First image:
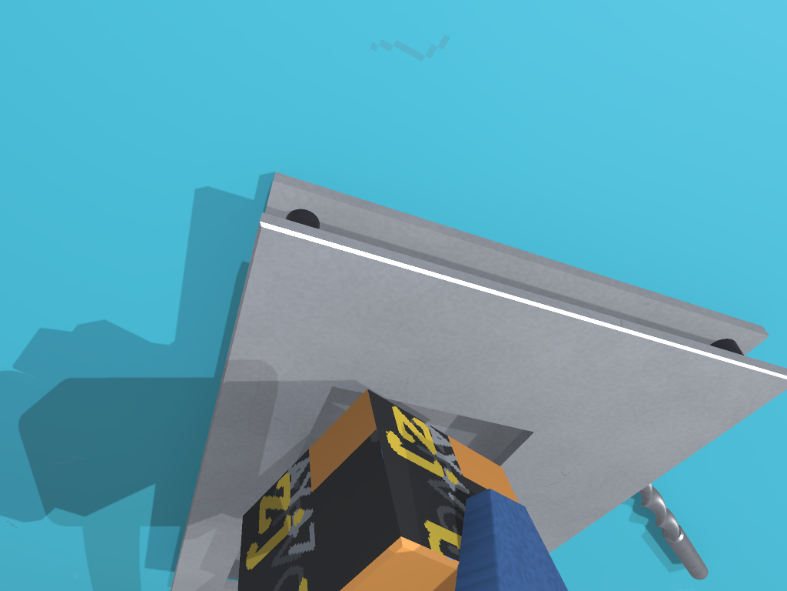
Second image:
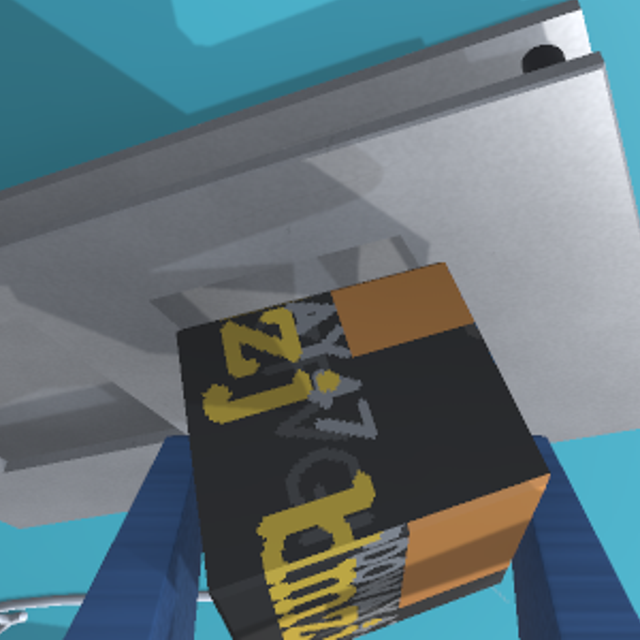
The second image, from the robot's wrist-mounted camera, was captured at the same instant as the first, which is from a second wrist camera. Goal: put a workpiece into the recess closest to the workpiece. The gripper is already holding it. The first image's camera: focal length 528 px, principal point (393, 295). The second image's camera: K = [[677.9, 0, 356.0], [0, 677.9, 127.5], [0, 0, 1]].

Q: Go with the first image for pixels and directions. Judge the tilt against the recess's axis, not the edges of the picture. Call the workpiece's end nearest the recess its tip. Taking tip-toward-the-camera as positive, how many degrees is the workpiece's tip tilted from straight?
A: -14 degrees
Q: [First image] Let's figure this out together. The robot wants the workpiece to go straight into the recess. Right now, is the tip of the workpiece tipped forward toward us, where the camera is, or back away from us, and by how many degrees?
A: Back away from us, 14 degrees.
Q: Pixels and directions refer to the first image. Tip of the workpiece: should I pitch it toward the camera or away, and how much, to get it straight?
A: Toward, 14°
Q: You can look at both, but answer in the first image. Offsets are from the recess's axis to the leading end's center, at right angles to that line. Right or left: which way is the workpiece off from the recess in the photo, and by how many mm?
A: Left, 4 mm
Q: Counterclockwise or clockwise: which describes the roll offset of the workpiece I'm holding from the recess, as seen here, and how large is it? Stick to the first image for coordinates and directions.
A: Clockwise, 23°.
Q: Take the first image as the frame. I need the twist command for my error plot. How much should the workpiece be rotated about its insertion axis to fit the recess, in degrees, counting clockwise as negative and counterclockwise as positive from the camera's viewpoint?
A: 23°
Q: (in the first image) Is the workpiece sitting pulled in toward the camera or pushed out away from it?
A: Pulled in toward the camera, 3 mm.
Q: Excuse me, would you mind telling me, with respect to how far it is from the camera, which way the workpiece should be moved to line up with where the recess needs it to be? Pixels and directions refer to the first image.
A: Farther from the camera
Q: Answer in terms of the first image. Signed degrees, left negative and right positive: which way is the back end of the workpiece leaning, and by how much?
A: +11°
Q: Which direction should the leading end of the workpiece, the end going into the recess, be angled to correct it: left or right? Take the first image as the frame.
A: right
